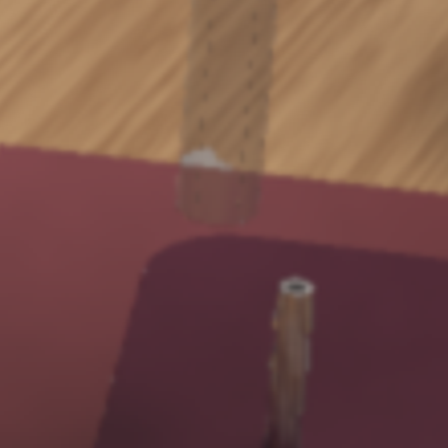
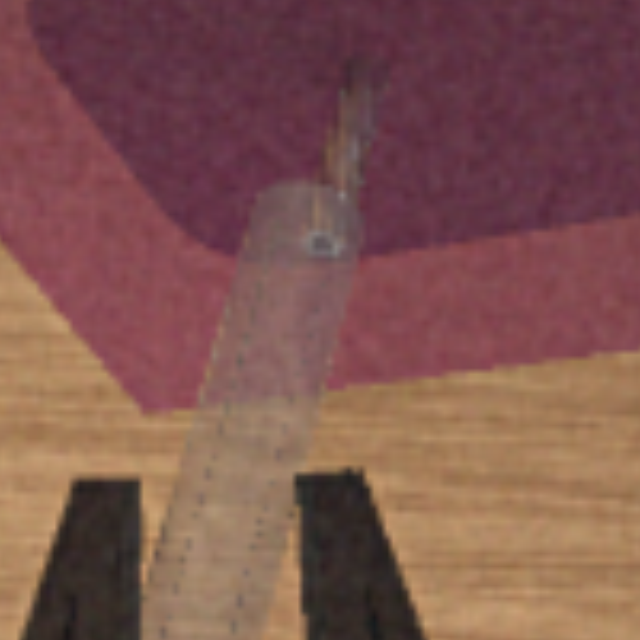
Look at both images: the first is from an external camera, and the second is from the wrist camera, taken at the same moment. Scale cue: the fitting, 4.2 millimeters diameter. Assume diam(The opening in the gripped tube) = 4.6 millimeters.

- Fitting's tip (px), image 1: [296, 287]
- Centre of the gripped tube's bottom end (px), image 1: [217, 208]
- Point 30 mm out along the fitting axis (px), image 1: [321, 26]
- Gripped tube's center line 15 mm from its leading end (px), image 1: [228, 79]
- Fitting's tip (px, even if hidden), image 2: [322, 244]
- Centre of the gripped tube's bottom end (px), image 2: [310, 215]
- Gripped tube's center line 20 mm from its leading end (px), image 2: [253, 424]
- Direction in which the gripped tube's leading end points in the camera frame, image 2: [0.22, -0.73, 0.65]
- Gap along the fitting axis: 6 mm
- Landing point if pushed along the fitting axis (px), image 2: [324, 161]
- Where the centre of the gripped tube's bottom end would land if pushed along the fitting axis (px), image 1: [213, 254]
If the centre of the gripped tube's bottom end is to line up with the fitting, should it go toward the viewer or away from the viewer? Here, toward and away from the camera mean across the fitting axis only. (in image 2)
Away
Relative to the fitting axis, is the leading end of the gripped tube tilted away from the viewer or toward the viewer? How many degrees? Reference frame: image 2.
0 degrees
